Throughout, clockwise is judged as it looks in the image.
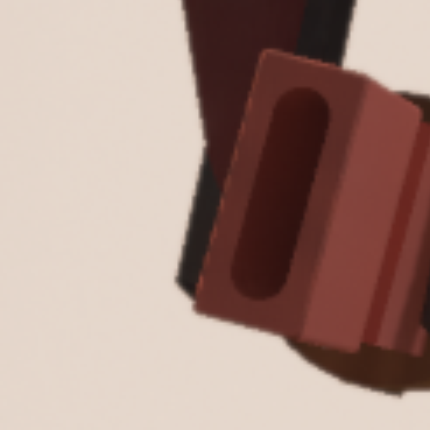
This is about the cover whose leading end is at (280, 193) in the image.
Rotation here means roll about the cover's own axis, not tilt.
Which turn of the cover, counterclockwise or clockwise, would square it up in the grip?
Counterclockwise
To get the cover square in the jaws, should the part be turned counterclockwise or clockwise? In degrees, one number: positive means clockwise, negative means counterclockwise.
-5
